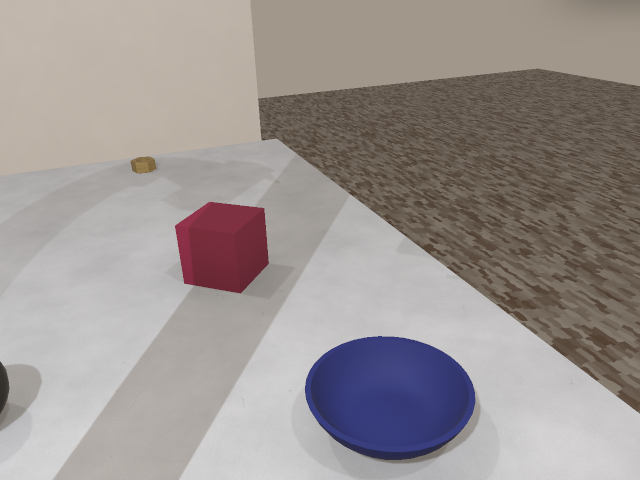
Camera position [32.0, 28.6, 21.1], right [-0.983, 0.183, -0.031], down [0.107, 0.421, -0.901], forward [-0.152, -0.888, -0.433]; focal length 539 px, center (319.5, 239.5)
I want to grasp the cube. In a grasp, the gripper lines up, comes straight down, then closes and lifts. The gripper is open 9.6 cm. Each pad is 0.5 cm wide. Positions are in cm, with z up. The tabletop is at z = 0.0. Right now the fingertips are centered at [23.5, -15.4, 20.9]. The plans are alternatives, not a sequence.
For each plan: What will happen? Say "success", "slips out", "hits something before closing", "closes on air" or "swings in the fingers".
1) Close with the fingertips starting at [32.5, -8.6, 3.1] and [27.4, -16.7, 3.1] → hits something before closing
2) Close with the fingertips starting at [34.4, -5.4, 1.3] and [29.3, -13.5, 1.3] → success
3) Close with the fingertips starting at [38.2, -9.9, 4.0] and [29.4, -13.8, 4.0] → slips out
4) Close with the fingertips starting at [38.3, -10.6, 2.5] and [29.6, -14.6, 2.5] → slips out
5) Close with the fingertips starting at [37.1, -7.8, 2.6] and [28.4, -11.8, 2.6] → success
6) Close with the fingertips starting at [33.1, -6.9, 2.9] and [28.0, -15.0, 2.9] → success
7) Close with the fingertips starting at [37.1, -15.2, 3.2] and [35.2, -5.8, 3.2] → slips out
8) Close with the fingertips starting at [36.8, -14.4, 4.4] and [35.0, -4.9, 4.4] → slips out
